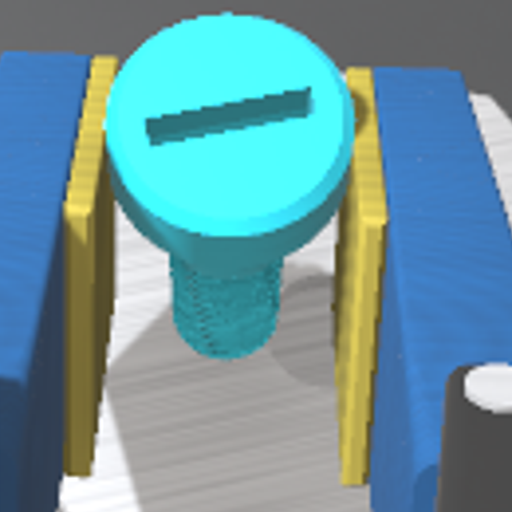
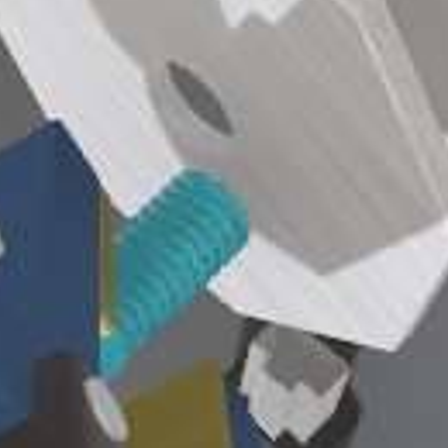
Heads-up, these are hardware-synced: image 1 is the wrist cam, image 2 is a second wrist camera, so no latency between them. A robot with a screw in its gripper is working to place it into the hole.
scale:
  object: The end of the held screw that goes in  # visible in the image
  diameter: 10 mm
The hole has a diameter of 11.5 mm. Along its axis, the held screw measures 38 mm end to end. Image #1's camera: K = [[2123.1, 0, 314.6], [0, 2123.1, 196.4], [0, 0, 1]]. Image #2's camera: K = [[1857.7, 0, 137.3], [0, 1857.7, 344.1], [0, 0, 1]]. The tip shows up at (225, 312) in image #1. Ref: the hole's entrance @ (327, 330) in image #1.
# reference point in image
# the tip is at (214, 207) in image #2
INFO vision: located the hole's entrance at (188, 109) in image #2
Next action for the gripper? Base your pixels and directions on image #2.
Move the screw 8.8 mm up in the image and 3.6 mm closer to the camera. Then slide it straight in.
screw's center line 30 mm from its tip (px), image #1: (229, 166)
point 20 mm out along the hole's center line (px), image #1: (341, 238)
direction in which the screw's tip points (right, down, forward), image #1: [-0.05, 0.43, 0.90]
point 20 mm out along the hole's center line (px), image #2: (46, 235)
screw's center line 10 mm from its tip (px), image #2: (147, 271)
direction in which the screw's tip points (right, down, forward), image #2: [0.66, -0.64, 0.38]
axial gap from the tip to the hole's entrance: 3.2 mm
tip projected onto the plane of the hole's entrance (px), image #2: (236, 187)
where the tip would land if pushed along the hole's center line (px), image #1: (224, 325)
